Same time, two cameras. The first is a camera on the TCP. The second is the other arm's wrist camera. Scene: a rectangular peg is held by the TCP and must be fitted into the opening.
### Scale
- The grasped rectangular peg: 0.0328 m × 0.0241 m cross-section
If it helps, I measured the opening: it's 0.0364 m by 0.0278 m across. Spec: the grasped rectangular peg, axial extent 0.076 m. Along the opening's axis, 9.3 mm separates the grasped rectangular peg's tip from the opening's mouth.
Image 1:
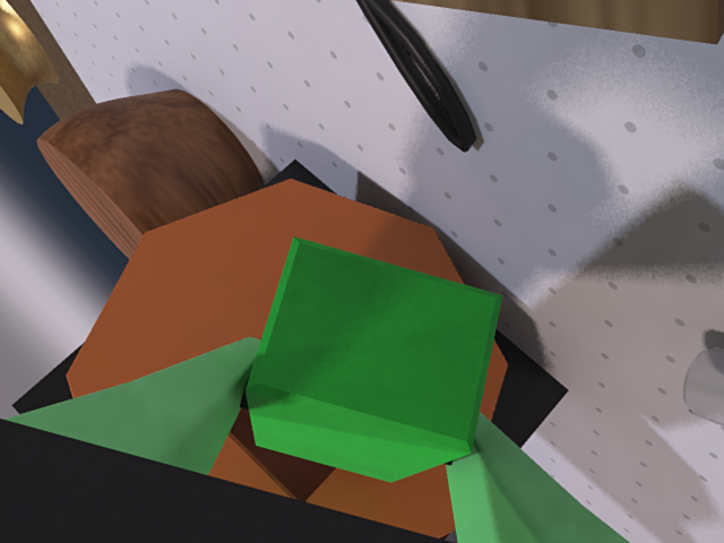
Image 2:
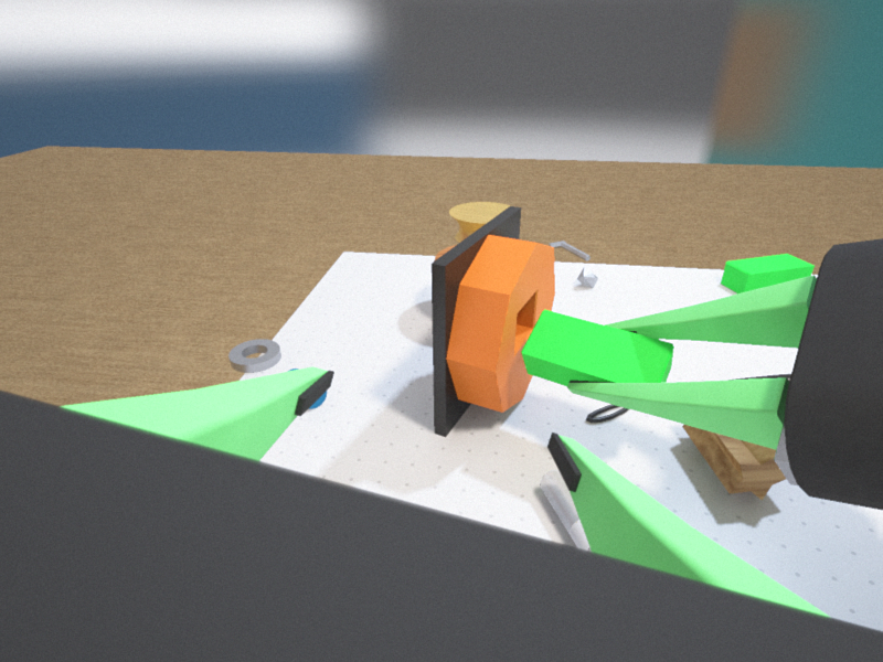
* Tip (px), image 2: x=534, y=341
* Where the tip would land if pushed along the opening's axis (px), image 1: x=336, y=422
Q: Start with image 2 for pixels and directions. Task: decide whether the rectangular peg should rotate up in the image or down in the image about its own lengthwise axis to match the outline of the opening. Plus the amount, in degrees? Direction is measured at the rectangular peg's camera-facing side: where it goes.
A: 28.8° up
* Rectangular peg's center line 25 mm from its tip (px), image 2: x=573, y=353
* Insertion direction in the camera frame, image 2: [-0.89, -0.22, 0.39]
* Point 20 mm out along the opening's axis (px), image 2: x=557, y=329
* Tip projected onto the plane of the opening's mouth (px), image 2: x=519, y=337
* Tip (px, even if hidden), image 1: x=336, y=414
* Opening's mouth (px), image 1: x=289, y=410
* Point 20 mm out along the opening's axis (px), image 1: x=285, y=391
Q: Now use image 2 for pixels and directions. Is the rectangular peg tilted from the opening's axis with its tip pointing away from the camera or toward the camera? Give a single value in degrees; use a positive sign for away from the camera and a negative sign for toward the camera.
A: 5.2
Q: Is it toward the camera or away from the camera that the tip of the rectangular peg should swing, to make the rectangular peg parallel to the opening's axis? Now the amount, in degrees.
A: 5.2° toward
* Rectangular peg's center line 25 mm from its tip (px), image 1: x=346, y=397
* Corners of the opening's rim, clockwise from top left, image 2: x=537, y=290, x=534, y=328, x=514, y=354, x=517, y=314
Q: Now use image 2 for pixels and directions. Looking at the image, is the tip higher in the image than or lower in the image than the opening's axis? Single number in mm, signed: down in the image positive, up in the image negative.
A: 10.5
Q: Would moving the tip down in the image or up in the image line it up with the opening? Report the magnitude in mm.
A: 10.5 mm up
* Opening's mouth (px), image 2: x=526, y=322
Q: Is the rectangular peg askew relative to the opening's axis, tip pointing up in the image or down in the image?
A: Up
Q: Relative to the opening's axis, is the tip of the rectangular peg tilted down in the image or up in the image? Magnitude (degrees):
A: 3.0° up
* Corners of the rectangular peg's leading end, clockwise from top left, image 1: x=288, y=354, x=407, y=388, x=386, y=476, x=262, y=442
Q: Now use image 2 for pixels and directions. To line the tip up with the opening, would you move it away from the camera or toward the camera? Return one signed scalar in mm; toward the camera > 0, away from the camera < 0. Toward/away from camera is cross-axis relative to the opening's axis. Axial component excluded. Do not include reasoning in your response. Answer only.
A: -6.2
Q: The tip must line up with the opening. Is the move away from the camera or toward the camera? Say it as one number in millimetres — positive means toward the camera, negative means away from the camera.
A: -6.2
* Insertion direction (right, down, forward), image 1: [-0.04, 0.39, 0.92]
